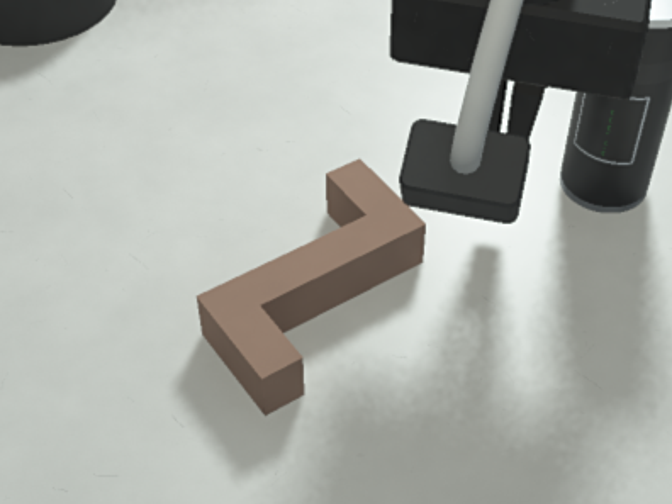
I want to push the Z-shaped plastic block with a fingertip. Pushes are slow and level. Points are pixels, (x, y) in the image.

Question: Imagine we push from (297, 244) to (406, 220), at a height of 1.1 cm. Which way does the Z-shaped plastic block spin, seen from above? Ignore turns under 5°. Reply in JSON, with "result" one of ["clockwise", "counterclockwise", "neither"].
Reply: {"result": "clockwise"}

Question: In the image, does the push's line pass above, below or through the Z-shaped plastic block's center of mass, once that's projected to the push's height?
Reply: Above it

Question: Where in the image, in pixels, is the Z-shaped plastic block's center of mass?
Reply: (315, 278)

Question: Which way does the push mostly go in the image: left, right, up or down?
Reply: right
